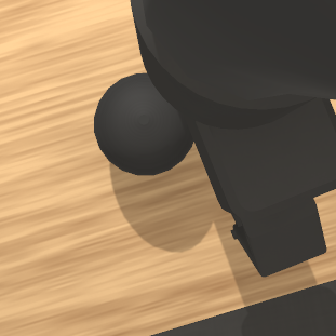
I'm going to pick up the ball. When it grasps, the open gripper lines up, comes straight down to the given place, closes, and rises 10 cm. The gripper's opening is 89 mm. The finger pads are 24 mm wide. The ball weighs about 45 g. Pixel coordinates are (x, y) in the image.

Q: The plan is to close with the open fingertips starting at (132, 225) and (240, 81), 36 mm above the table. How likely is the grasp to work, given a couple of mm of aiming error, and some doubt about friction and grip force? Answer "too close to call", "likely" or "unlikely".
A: unlikely
